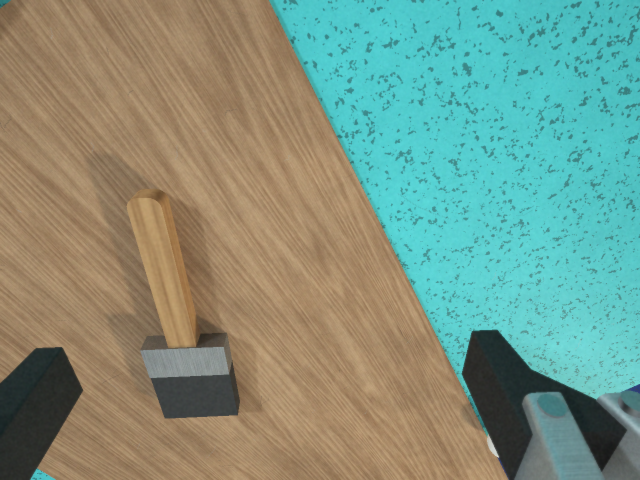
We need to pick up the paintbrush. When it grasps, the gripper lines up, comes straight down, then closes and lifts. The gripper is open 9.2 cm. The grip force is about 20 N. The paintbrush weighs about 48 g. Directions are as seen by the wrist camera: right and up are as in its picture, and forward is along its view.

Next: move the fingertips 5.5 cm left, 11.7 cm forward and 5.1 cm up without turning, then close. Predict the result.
It's held firmly, and lifts cleanly.

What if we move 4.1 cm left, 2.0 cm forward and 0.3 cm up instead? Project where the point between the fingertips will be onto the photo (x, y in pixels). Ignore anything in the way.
(138, 328)

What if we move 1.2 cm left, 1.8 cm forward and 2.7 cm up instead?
(235, 245)

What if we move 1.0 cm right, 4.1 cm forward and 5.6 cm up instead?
(317, 160)

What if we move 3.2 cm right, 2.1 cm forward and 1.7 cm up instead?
(392, 280)
